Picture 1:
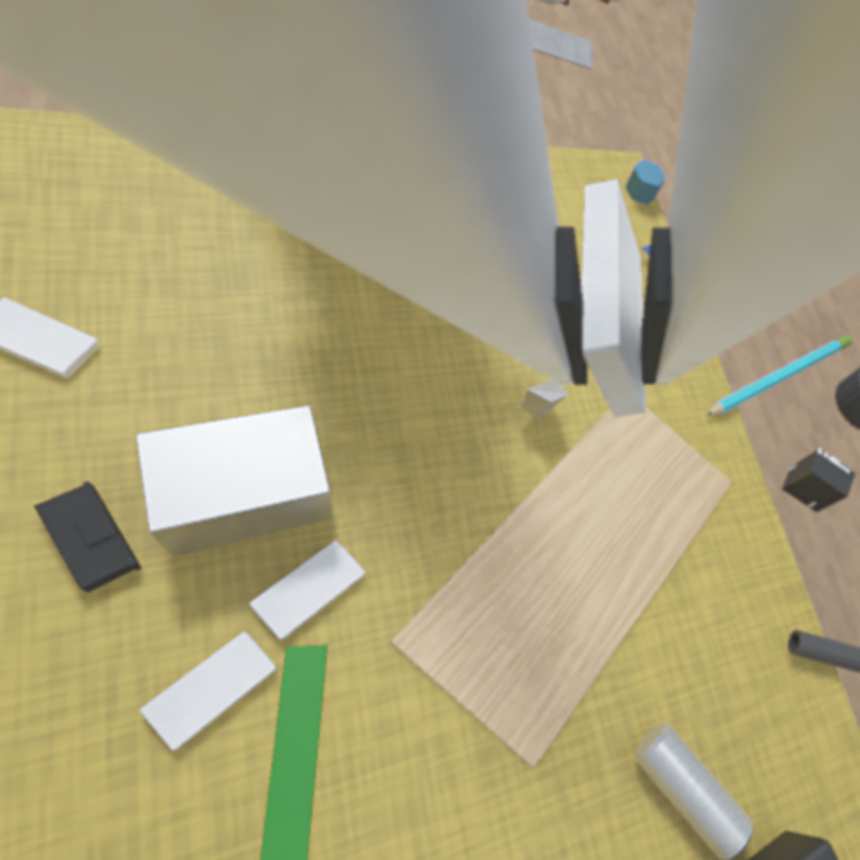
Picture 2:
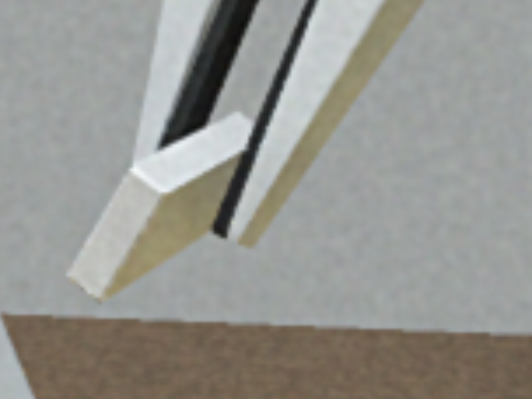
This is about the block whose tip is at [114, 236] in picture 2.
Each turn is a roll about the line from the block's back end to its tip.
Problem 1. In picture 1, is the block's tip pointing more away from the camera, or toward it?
Away
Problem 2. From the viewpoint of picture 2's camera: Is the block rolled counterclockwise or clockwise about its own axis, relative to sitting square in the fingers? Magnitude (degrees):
Clockwise, 14°
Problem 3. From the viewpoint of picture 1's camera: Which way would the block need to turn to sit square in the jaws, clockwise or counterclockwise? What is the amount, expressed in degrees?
Clockwise, 14°
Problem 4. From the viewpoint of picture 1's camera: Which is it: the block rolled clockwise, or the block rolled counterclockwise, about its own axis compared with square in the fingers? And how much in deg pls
Counterclockwise, 14°
